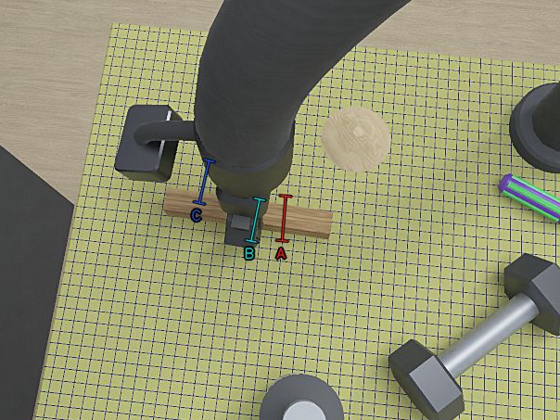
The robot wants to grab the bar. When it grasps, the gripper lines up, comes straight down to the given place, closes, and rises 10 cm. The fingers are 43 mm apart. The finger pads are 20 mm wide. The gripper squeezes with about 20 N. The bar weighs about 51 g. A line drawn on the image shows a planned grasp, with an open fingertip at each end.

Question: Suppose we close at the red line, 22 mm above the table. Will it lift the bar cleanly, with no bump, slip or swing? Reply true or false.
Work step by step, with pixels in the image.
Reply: Open fingertips: [282, 240] and [285, 195]
Way in: clear.
The fingers overlap it by 3 mm from their tips.
Width at the pads: 22 mm
Once gripped, the pads press on it head-on.
Weight: about 51 g
Center of mass: [248, 213], 34 mm horizontally from the middle of where it's gripped
The pads can hold that.
Answer: true
